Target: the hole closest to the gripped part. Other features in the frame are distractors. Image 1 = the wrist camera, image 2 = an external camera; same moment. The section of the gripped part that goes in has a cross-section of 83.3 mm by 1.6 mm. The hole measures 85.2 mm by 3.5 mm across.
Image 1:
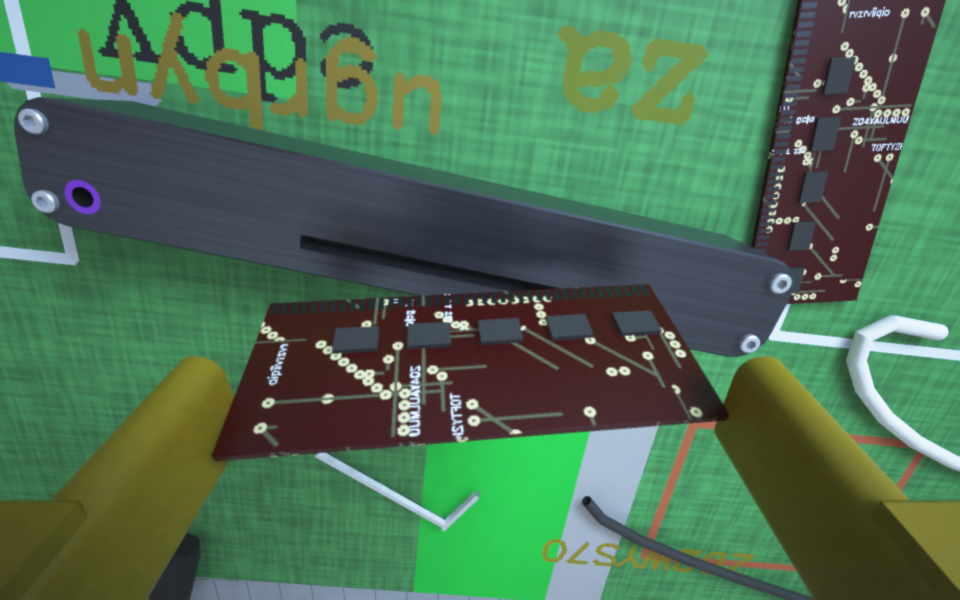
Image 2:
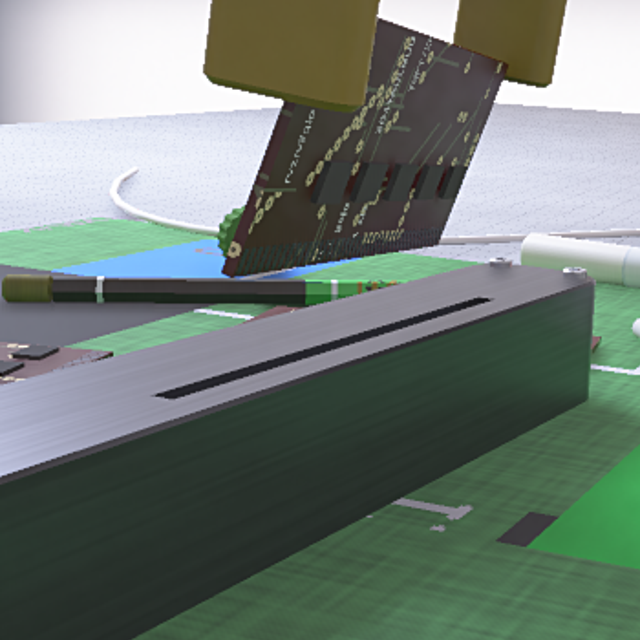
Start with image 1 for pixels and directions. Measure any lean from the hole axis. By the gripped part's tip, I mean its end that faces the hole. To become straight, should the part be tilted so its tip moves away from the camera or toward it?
It should be tilted so its tip moves away from the camera.
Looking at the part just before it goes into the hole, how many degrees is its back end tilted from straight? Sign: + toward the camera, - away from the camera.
-18°
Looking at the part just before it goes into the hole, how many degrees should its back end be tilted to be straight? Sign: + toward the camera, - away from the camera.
+18°
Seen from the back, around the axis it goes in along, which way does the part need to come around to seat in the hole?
Clockwise
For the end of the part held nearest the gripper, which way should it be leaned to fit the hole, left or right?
left
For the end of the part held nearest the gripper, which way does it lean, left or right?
right
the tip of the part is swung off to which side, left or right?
left
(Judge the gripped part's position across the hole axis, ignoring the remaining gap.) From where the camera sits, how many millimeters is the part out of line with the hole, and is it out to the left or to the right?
1.5 mm, to the left
